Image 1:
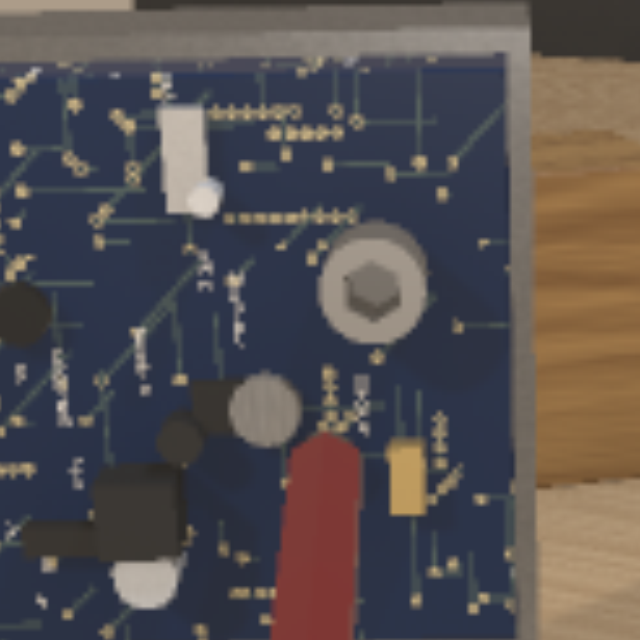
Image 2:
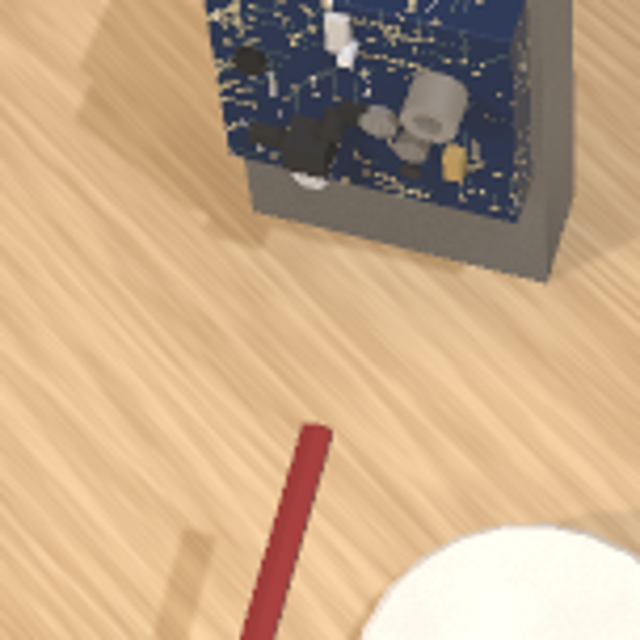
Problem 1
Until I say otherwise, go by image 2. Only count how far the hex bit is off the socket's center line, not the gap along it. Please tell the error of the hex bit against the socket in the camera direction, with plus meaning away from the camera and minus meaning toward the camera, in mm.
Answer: -1.9 mm

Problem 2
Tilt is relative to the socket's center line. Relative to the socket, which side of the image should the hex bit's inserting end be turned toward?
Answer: Right

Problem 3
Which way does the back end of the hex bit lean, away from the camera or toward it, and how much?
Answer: Away from the camera, 6 degrees.
